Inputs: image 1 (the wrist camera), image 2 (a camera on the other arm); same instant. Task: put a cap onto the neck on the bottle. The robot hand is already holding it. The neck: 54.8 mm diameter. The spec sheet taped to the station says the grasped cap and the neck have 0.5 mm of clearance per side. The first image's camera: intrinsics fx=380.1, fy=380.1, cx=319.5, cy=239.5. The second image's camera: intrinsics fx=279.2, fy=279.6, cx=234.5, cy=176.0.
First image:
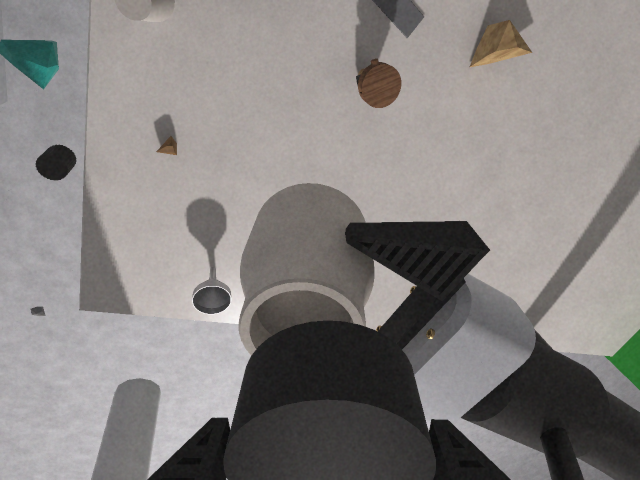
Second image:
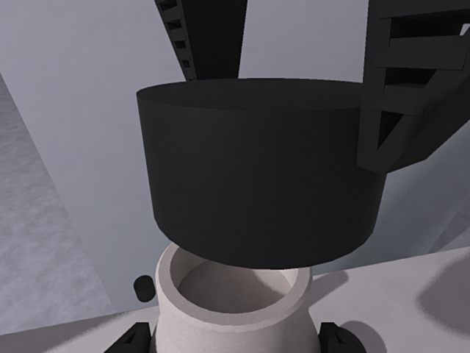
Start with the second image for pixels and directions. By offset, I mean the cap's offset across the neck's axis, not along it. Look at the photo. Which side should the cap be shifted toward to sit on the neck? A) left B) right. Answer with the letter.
A
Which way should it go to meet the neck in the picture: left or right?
Left
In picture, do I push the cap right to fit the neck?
No
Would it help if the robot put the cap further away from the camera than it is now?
Yes
